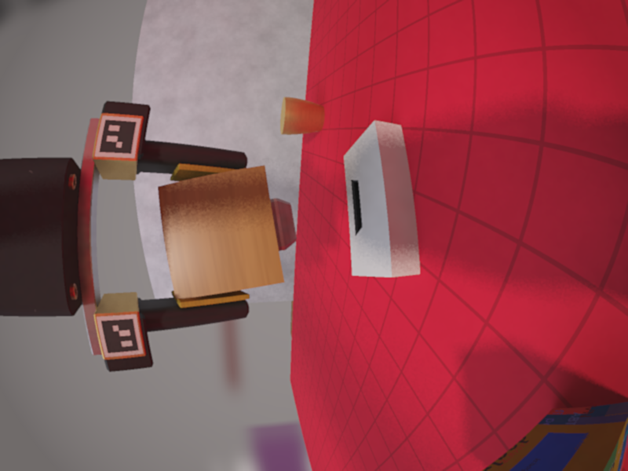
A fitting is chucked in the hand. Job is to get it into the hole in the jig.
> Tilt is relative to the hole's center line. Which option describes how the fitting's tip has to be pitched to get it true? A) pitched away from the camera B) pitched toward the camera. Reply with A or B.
A
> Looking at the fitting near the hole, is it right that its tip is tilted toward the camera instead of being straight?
Yes
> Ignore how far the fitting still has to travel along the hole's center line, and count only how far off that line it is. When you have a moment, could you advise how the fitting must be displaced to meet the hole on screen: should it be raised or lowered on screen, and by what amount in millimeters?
Raised, 8 mm
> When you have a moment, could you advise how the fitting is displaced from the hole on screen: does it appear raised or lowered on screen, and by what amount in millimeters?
Lowered, 8 mm
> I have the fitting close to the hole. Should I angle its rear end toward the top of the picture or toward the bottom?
Top
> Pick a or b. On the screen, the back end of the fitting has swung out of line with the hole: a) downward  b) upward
a
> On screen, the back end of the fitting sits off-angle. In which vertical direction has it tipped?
Down
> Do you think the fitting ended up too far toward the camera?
No
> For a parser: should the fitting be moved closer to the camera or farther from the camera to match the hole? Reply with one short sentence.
It should be moved closer to the camera.
